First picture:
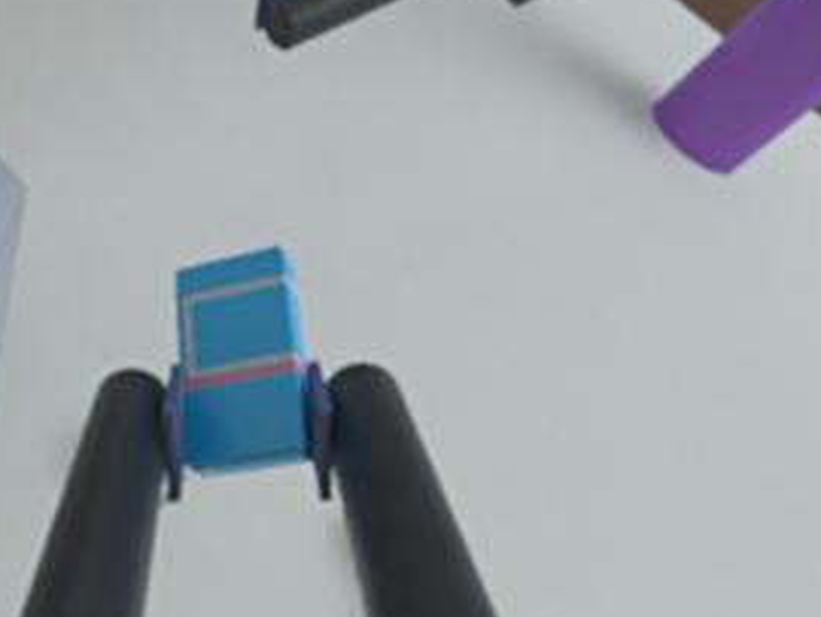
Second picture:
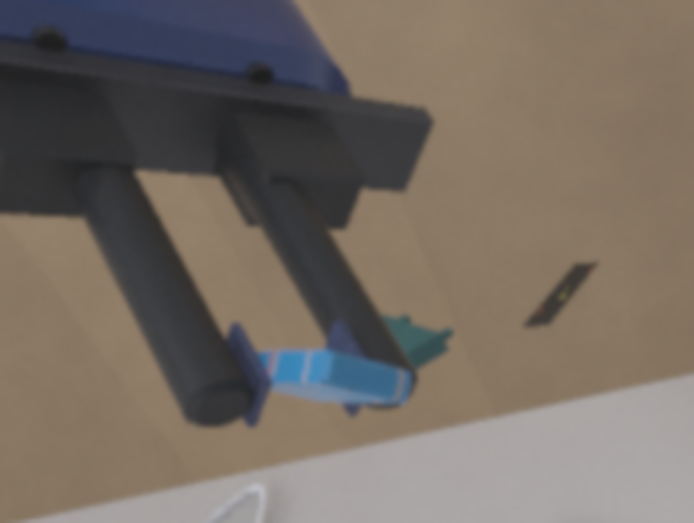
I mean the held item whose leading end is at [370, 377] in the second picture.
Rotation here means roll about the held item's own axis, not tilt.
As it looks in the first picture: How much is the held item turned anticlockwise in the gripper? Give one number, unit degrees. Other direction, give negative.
18
